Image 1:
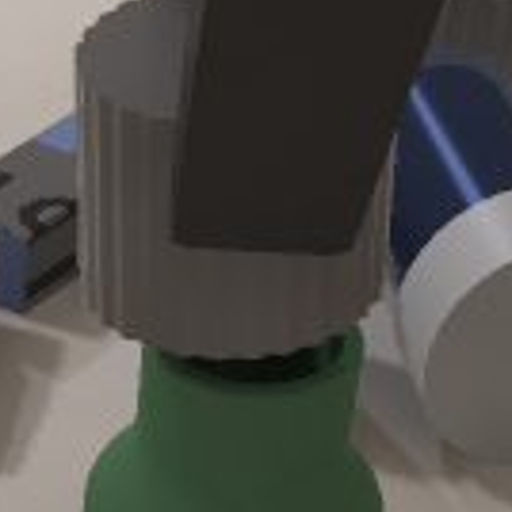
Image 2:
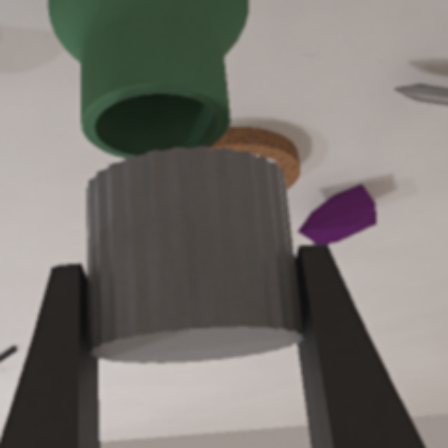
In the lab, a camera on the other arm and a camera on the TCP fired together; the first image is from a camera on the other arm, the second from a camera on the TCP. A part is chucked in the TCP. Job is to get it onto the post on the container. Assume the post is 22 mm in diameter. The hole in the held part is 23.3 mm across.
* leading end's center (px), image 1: (231, 276)
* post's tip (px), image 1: (254, 332)
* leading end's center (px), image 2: (186, 188)
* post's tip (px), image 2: (156, 127)
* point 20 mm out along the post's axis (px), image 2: (164, 255)
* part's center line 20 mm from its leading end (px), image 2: (195, 324)
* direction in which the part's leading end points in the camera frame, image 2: [-0.07, -0.94, 0.32]
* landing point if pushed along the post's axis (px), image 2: (182, 137)
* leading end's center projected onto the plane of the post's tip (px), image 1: (222, 352)

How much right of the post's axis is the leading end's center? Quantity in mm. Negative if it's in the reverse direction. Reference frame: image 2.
3.7

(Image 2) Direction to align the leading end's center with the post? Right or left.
left

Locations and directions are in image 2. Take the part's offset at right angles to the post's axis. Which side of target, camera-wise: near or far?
Far.

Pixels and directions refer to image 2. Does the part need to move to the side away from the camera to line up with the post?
No

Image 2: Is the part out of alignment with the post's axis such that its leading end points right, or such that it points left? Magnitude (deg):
0°

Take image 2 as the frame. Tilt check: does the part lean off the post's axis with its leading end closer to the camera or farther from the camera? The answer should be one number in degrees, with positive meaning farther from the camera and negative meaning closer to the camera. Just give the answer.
-4

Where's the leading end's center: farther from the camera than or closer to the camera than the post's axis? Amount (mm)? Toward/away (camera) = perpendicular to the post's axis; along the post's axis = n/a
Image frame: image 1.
closer, 4.1 mm
